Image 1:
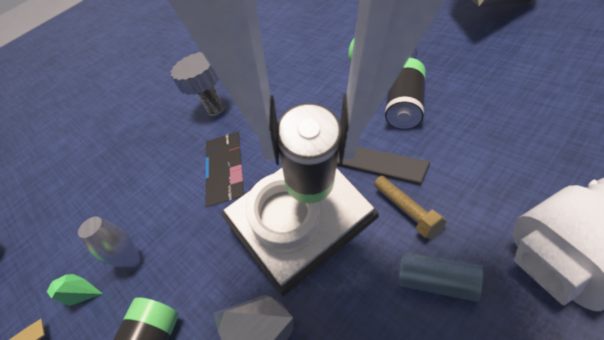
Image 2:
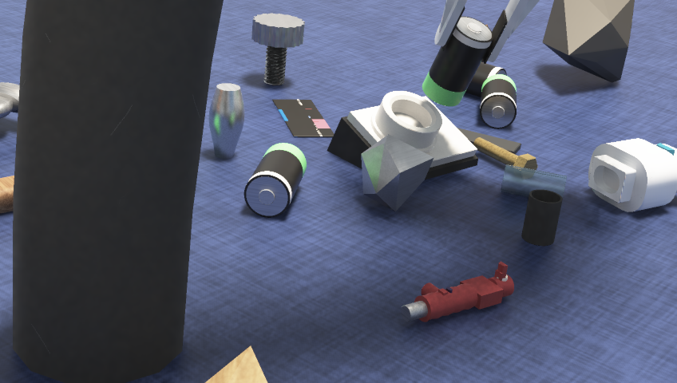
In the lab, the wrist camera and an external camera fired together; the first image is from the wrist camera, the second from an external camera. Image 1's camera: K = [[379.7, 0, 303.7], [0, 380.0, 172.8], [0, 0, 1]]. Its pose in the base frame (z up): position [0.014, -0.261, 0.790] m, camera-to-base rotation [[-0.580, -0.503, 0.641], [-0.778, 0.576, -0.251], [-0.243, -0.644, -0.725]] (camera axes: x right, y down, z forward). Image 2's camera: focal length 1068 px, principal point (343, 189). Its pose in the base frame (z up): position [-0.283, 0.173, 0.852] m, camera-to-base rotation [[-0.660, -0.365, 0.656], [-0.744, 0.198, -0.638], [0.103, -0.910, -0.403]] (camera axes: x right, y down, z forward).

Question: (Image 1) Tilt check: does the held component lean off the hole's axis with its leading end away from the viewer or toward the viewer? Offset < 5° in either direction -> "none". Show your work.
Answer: Leading end at (309, 180)
50 mm back along its center line: (308, 129)
If it were straight, that would be at (308, 129)
The difference has a component of 0.0 px away from the viewer
At about 2.16 px/mm, that's 0.0 / 2.16 = 0.0 mm
Its back end leans asin(0.0 / 50) = 0° that way
=> none
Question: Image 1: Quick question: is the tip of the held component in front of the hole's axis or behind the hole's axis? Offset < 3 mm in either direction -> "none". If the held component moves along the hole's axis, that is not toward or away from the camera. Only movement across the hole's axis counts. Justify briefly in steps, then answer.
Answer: Image 1: leading end at (309, 180), hole at (282, 206)
Image 2: leading end at (441, 93), hole at (412, 111)
Let g be the gap along the axis, d the offset away from image 1's camera, and s the offset to the right in image 1
s ≈ 15.3 mm
In image 1 it looks 10.5 mm out along the axis: 0.35 g + 0.93 d - 0.1 s = 10.5
In image 2 it looks 17.6 mm out along the axis: 0.84 g + 0.49 d + 0.21 s = 17.6
Solving: g = 12.3 mm, d = 8.3 mm
=> Behind
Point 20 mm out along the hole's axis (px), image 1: (279, 192)
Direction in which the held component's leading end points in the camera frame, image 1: [0.02, 0.42, 0.91]
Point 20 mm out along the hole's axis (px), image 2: (425, 86)
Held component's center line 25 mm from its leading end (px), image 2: (457, 61)
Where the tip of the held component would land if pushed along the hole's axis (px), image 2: (433, 108)
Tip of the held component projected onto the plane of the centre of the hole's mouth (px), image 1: (309, 188)
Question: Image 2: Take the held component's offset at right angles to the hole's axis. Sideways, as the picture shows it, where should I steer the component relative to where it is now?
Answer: Further left
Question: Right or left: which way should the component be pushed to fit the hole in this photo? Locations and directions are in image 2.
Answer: It should be pushed to the left.
